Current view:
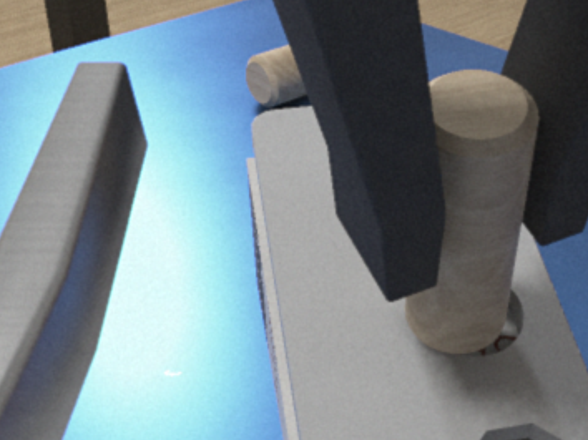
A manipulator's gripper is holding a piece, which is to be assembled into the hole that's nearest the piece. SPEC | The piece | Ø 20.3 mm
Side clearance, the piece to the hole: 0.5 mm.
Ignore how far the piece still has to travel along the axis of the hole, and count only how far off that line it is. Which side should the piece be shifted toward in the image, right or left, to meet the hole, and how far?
Right, 3 mm

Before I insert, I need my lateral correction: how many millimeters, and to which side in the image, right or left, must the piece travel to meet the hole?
3 mm, right

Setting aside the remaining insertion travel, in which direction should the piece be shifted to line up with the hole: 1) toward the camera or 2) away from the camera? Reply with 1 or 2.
2

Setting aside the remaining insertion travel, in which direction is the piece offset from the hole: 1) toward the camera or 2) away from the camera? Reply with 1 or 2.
1

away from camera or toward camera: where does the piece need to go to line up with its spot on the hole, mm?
away from camera, 2 mm

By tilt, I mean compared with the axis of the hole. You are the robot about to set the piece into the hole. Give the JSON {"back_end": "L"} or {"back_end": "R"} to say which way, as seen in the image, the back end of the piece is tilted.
{"back_end": "L"}

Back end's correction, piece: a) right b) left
a

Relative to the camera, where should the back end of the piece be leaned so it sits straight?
Away from the camera

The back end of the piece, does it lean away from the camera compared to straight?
No

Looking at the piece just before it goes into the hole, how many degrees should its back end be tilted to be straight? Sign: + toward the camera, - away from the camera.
-2°
